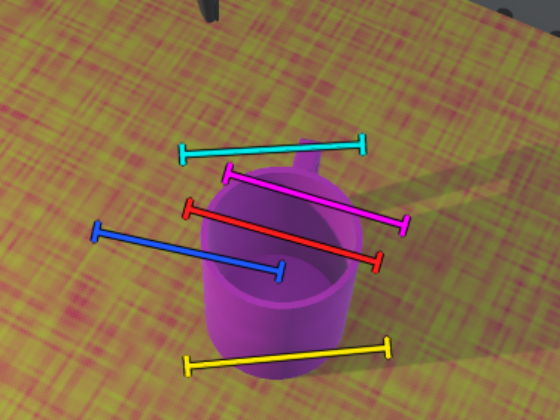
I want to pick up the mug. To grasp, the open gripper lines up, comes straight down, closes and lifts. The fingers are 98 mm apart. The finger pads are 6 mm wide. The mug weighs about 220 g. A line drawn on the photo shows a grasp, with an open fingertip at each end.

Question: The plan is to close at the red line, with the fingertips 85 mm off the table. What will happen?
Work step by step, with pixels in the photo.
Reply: Open fingertips: [187, 208] and [377, 262]
Way in: clear.
The fingers overlap it by 7 mm from their tips.
Width at the pads: 77 mm
Once gripped, the pads press on it head-on.
Weight: about 220 g
Center of mass: [280, 273], 6 mm horizontally from the middle of where it's gripped
The pads can hold that.
Answer: It's held firmly, and lifts cleanly.
